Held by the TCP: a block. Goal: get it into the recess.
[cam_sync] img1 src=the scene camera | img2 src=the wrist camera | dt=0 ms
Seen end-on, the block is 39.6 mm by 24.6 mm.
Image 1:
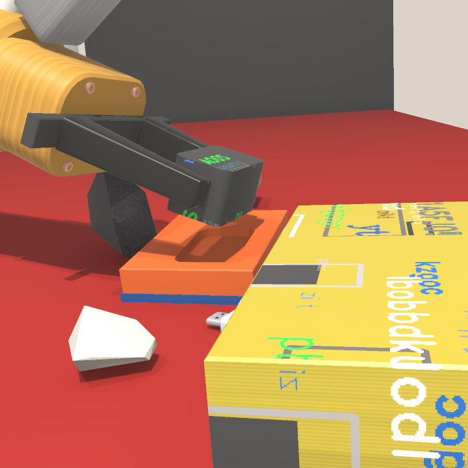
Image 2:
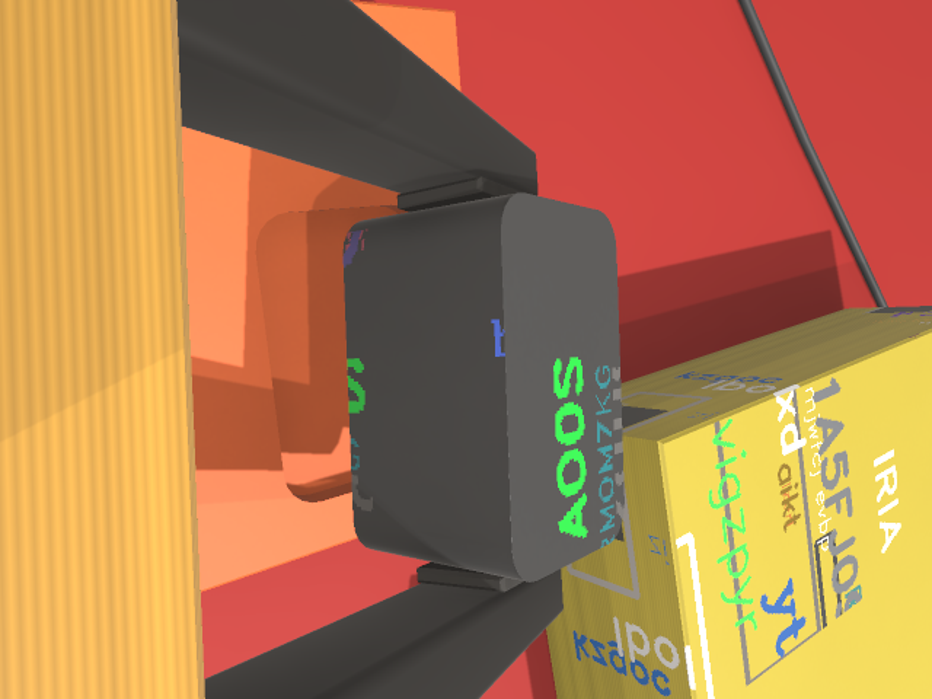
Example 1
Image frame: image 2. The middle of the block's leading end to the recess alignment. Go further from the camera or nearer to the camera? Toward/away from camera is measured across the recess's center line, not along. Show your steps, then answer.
Image 2: leading end at (418, 380), recess at (356, 352)
Image 1: leading end at (211, 208), recess at (216, 244)
Let g be the gap along the axis, d the offset away from image 2's camera, and s the offset downward in image 2
s ≈ 1.7 mm
In image 2 it looks 8.5 mm out along the axis: 0.47 g + 0.88 d - 0.01 s = 8.5
In image 1 it looks 14.8 mm out along the axis: 0.94 g - 0.22 d - 0.25 s = 14.8
Solving: g = 16.4 mm, d = 0.9 mm
Answer: nearer
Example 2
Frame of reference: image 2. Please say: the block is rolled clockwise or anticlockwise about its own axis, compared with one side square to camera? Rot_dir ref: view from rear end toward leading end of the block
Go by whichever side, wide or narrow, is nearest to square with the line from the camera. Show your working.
Across its leading end, its midline runs from (412, 226) to (424, 533)
Square to the camera, that would run from (420, 227) to (416, 536)
So it's rolled about 4° anticlockwise
Answer: anticlockwise
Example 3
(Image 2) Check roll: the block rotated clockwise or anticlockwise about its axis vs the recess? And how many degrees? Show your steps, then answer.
Across its leading end, its midline runs from (412, 226) to (424, 533)
Matched to the recess, that would run from (397, 225) to (438, 527)
So it's rolled about 9° clockwise
Answer: clockwise, 9°
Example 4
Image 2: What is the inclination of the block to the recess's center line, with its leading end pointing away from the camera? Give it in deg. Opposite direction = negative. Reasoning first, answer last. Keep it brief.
Leading end at (418, 380)
20 mm back along its center line: (552, 382)
If it were straight, that would be at (517, 407)
The difference has a component of 33.8 px further from the camera
At about 6.82 px/mm, that's 33.8 / 6.82 = 5.0 mm
Its rear end leans asin(5.0 / 20) = 14° that way, so its leading end points nearer to the camera
Answer: -14
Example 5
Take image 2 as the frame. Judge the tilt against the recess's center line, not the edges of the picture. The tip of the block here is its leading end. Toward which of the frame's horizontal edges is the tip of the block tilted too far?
Toward the bottom edge
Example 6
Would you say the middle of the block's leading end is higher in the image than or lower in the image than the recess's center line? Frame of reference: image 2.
lower
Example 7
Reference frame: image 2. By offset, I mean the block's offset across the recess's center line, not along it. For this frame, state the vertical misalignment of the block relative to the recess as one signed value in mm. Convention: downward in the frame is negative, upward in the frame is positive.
-1.7 mm
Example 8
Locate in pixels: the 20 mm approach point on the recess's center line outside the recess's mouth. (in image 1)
(211, 199)
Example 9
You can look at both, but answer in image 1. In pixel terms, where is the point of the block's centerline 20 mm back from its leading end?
(221, 162)
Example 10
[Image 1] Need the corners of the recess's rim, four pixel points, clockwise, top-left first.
(201, 228), (256, 228), (233, 262), (171, 261)
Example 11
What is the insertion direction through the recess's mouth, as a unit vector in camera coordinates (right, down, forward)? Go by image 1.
[0.09, 0.94, 0.32]
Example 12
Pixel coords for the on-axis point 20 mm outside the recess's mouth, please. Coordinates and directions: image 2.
(431, 370)
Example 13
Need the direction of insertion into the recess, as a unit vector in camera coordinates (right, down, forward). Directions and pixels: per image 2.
[-0.57, -0.11, 0.81]
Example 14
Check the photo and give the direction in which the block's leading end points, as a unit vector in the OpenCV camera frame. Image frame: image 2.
[-0.78, 0.02, 0.62]
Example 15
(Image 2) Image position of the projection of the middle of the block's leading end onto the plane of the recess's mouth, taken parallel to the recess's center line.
(359, 364)
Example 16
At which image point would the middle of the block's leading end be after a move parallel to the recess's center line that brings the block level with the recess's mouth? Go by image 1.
(215, 245)
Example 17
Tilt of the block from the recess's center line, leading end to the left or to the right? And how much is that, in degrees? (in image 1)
left, 18°
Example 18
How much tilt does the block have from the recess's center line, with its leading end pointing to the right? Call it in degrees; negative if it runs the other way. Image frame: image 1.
-18
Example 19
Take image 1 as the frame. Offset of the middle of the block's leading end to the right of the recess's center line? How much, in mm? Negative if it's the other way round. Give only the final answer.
-0.4
